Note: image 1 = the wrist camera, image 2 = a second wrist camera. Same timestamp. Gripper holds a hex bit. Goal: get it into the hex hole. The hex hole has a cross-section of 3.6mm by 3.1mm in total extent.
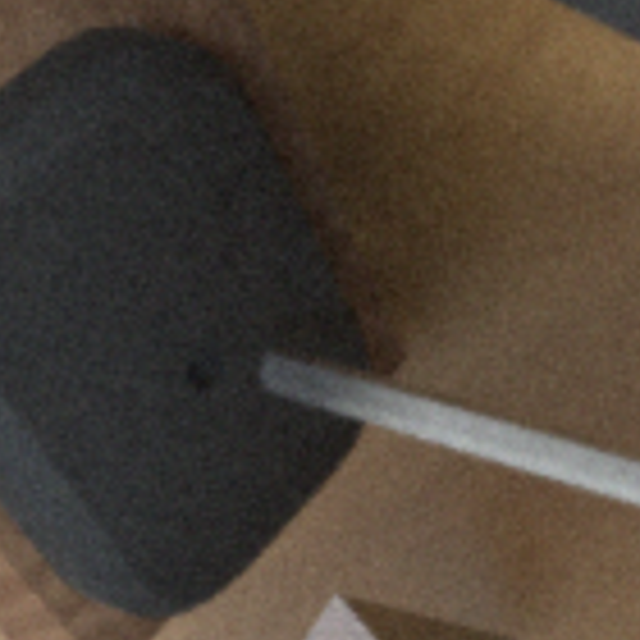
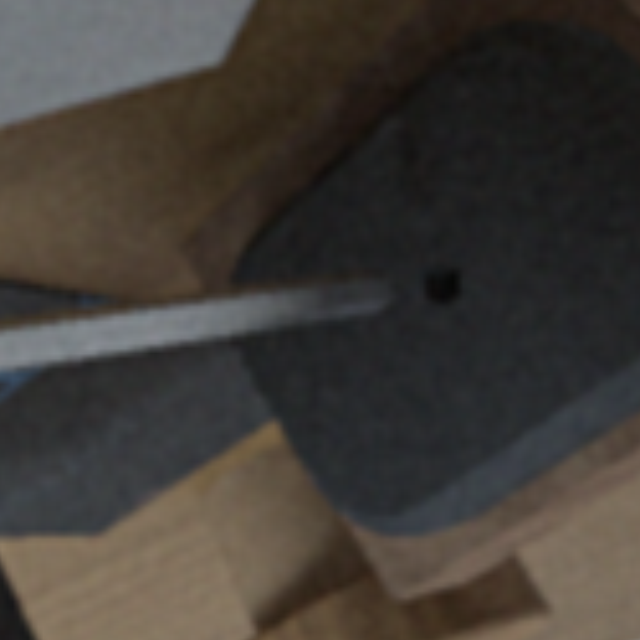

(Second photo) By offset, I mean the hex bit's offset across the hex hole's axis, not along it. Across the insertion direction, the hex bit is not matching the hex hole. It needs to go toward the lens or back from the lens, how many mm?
Toward the lens, 1.5 mm.

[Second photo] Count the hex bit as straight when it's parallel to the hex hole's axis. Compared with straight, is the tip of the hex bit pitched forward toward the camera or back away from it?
The tip is pitched forward toward the camera.

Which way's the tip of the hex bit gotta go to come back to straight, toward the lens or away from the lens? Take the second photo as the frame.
Away

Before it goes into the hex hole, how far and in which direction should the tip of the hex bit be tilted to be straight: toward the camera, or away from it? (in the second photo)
2° away from the camera
